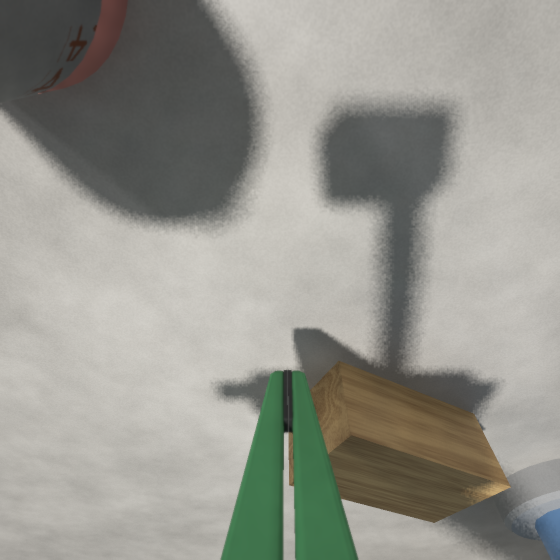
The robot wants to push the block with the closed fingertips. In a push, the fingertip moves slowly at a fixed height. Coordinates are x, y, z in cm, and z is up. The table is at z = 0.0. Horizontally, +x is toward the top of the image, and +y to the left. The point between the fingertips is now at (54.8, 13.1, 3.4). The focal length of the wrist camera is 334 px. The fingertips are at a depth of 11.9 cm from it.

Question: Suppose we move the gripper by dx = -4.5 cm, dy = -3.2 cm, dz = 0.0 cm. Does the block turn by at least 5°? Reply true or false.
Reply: false

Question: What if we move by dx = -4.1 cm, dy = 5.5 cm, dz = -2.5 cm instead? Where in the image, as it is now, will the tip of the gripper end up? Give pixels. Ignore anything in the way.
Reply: (173, 386)

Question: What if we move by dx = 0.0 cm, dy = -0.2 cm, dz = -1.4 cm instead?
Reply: (291, 346)

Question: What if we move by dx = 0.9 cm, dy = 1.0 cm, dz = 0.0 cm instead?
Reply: (260, 358)

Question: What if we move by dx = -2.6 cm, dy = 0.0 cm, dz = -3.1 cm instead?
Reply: (286, 359)

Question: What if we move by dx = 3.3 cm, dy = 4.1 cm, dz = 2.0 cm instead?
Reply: (128, 356)

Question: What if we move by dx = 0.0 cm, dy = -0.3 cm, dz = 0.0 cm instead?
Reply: (295, 376)

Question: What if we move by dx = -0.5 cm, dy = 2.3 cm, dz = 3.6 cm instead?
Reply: (204, 493)
